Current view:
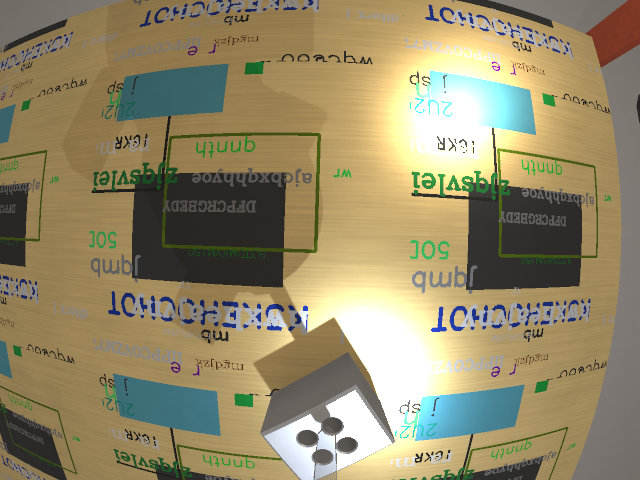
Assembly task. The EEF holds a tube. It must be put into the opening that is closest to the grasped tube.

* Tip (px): (327, 427)
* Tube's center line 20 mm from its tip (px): (326, 450)
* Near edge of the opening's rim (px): (331, 418)
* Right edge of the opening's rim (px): (342, 426)
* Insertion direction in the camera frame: [0.00, 0.00, 1.00]
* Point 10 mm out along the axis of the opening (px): (333, 437)
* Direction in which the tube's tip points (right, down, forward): [0.03, 0.02, 1.00]
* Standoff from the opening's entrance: 3.2 mm
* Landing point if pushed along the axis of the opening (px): (326, 424)
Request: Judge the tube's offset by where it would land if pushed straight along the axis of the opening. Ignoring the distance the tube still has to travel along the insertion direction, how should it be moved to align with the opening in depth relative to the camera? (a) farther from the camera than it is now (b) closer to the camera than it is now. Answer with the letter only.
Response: a
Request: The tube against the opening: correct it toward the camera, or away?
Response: away
